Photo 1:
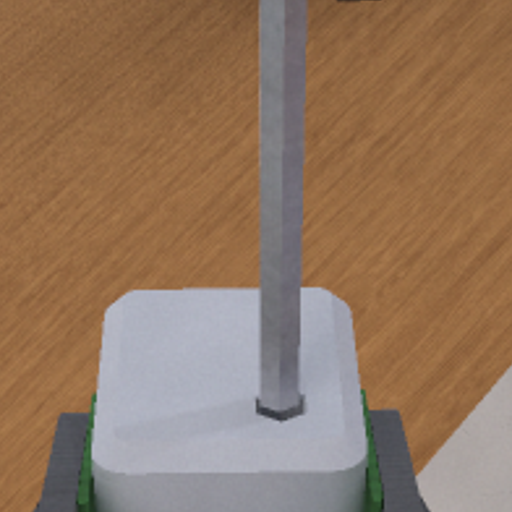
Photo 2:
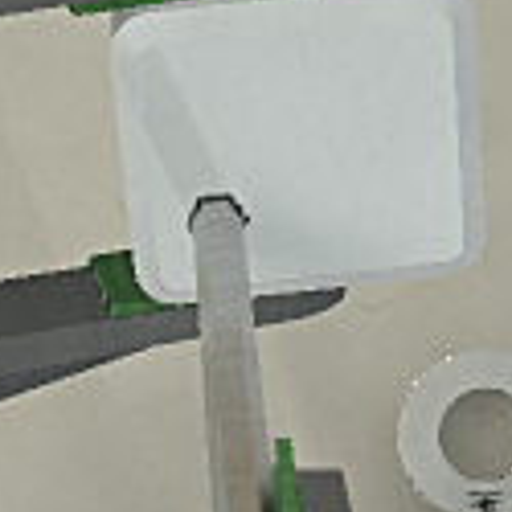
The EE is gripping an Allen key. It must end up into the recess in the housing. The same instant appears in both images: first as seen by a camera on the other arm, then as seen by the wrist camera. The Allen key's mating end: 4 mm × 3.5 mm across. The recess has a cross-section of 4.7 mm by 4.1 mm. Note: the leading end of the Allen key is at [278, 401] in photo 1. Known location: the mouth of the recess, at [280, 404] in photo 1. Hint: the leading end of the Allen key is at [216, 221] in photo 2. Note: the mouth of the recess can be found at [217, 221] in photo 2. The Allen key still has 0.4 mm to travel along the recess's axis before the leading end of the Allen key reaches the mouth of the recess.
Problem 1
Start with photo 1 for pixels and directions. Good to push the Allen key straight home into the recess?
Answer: Yes. It's lined up and straight, so push it straight in.
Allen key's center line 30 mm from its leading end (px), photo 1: [282, 96]
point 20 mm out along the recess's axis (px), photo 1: [283, 210]
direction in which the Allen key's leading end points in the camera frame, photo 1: [0.02, 0.78, 0.62]
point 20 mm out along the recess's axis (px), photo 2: [227, 314]
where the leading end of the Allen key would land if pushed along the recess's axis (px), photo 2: [216, 219]
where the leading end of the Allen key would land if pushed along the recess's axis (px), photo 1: [278, 404]
